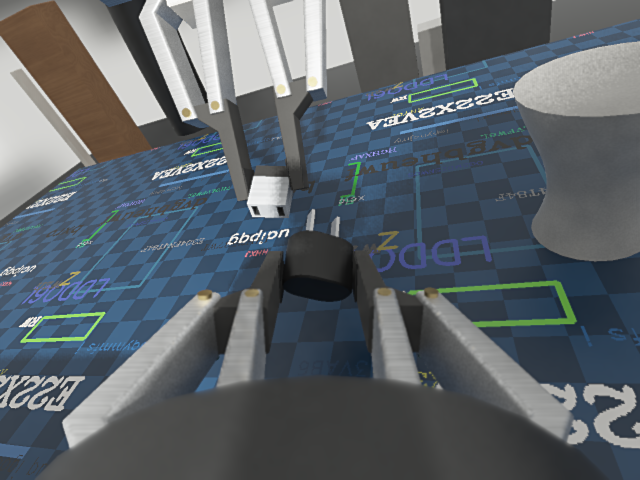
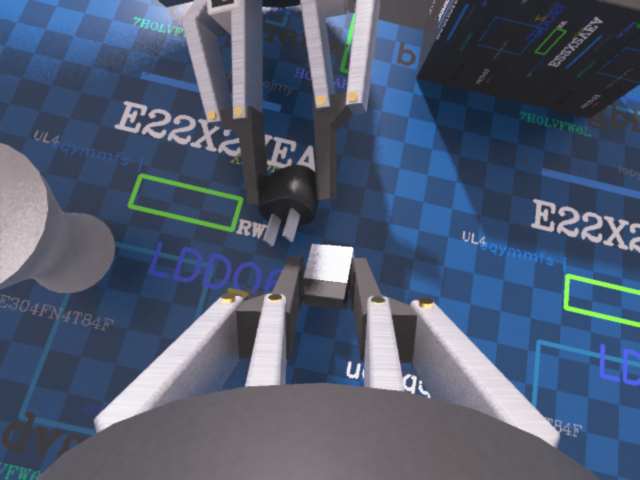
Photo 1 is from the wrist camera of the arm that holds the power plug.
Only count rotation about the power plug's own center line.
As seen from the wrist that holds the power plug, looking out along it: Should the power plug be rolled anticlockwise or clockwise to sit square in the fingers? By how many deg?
22° anticlockwise
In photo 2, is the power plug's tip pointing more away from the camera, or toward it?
Toward
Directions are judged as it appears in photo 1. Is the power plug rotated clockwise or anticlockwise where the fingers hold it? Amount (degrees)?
22° clockwise
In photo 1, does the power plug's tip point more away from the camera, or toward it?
Away
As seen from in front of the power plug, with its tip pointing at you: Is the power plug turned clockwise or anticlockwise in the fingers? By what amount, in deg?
22° anticlockwise
